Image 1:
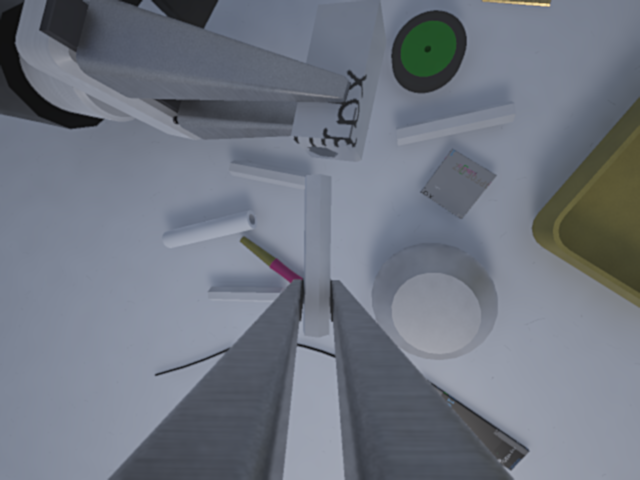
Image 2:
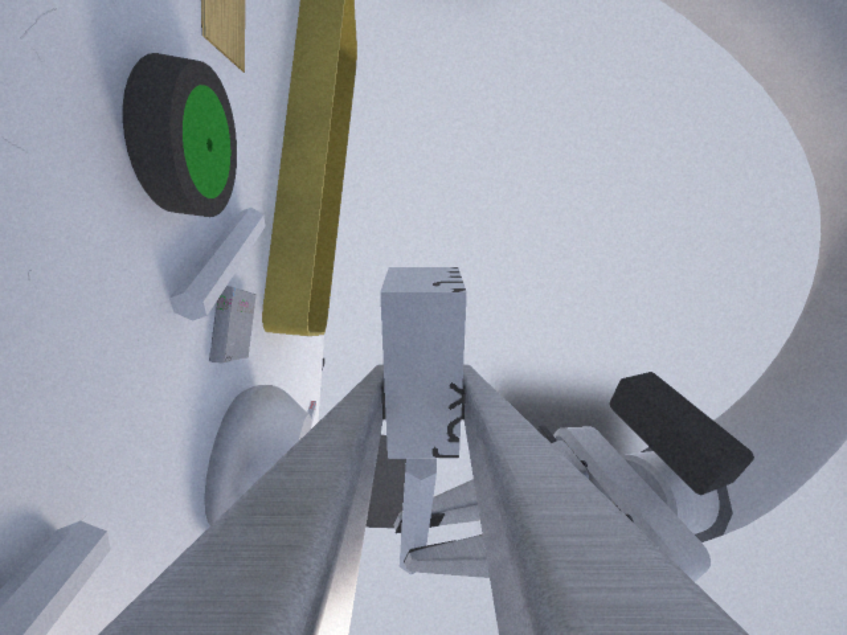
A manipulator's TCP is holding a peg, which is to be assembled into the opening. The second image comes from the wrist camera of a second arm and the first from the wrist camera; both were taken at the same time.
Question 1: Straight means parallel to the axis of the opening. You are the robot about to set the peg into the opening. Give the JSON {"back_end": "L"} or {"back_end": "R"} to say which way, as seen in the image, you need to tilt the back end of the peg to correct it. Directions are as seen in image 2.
{"back_end": "R"}
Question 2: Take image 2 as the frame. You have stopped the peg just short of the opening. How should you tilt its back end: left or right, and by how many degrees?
Right, 4°
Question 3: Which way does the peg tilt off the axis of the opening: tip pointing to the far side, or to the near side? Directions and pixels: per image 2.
near side
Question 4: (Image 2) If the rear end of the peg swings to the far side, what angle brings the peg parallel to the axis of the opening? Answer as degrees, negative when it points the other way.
-10
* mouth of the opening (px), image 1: (323, 152)
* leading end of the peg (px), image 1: (318, 177)
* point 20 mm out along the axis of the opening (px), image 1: (314, 196)
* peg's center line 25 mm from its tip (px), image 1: (317, 233)
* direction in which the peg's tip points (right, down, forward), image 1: [0.01, -1.00, -0.01]
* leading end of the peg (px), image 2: (421, 464)
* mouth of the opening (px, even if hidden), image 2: (422, 438)
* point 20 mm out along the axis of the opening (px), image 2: (422, 482)
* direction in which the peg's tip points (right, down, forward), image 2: [0.07, -0.84, -0.54]
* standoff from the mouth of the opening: 11.2 mm
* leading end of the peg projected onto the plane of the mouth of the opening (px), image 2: (421, 439)
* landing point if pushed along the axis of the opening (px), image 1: (323, 152)
